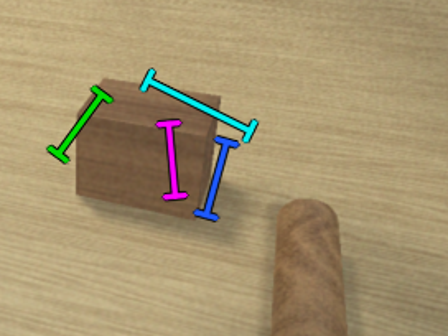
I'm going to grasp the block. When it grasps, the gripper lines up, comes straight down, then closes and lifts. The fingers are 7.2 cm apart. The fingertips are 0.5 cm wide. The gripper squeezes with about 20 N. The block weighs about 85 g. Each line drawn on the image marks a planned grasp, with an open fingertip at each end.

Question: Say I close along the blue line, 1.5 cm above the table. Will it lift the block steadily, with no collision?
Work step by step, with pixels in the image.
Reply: Open fingertips: (206, 215) and (226, 142)
Way in: clear.
Between the pads: nothing. They close 0.3 cm to the side of it.
Answer: No.
